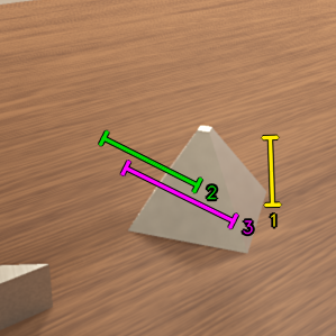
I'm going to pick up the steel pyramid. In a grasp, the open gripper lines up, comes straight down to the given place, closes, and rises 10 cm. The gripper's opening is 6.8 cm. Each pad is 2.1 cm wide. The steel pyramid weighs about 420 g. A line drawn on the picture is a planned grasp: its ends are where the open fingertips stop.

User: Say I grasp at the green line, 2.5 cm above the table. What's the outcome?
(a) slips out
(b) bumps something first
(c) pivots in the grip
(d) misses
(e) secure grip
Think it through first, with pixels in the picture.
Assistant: Open fingertips: (103, 138) and (197, 185)
Way in: a finger hits the steel pyramid at (213, 162).
Answer: b
